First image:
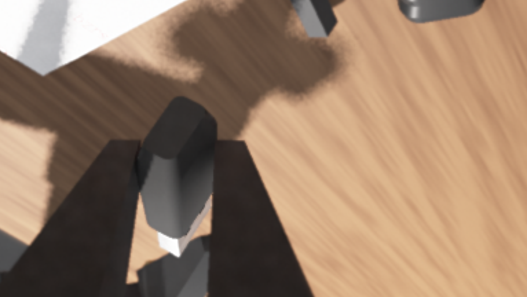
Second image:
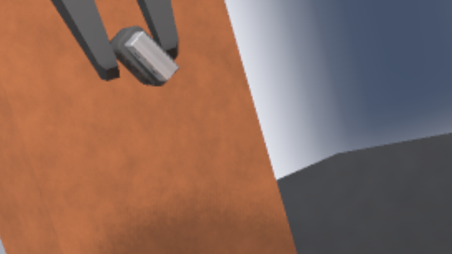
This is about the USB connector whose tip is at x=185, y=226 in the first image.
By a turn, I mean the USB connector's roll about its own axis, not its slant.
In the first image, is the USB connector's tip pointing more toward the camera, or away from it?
Away
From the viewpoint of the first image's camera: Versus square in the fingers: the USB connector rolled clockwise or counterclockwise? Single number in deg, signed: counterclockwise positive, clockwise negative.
-29
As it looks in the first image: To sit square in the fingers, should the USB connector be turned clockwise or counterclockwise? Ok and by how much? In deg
Counterclockwise, 29°
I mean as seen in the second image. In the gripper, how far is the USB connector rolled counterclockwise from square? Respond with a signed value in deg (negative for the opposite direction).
29
